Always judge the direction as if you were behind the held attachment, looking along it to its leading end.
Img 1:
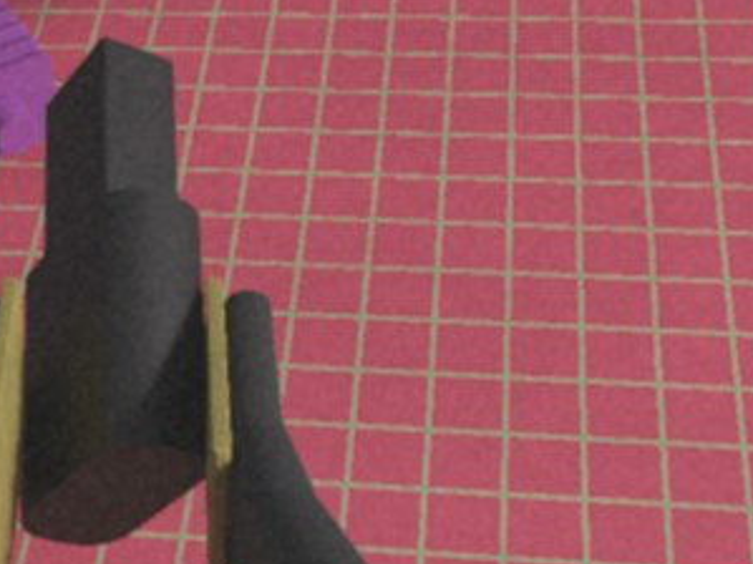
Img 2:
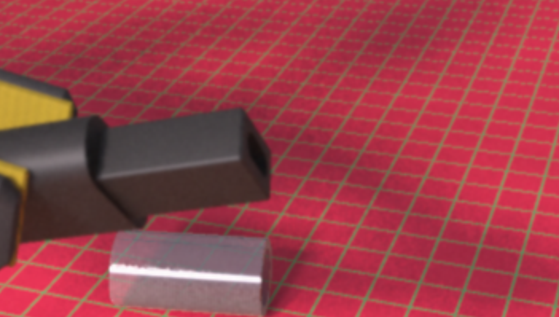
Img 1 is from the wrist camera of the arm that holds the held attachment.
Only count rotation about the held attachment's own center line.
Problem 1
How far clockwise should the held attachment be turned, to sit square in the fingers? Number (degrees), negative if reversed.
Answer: -31

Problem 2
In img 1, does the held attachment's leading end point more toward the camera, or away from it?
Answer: away
